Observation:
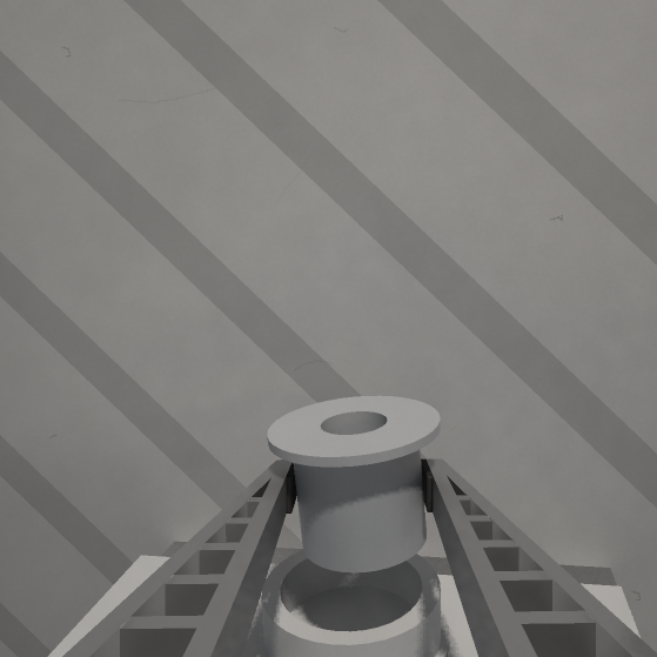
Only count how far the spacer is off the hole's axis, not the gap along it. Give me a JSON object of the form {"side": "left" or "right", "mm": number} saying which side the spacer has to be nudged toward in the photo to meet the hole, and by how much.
{"side": "left", "mm": 3.2}

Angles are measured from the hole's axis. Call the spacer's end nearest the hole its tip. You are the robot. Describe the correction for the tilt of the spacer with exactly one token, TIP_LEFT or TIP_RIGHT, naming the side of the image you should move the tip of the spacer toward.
TIP_LEFT
